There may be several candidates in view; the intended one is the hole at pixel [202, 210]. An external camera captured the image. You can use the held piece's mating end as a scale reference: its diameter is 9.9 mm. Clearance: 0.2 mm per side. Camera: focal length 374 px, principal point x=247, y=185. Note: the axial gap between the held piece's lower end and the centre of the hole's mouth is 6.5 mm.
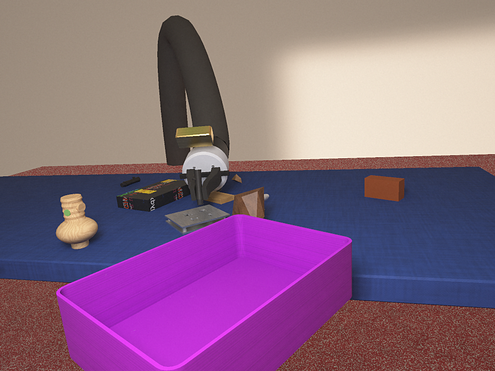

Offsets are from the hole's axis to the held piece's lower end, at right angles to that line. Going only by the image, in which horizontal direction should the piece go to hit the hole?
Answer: Rightward
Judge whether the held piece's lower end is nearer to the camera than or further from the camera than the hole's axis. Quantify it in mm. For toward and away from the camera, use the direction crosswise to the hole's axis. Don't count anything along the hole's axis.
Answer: Can't tell exactly from this view: probably between 8 mm further and 30 mm further. I'd look again from closer, or from another side.
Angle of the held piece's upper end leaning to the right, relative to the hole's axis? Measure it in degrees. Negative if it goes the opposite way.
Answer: 1
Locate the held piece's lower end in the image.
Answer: x=200, y=204
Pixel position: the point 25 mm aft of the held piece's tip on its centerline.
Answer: x=199, y=189
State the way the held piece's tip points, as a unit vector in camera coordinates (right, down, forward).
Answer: [0.07, 0.99, 0.08]
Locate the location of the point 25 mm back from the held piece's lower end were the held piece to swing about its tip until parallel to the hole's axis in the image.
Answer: x=198, y=189
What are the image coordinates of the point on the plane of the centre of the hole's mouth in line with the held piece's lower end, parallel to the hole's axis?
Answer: x=200, y=208
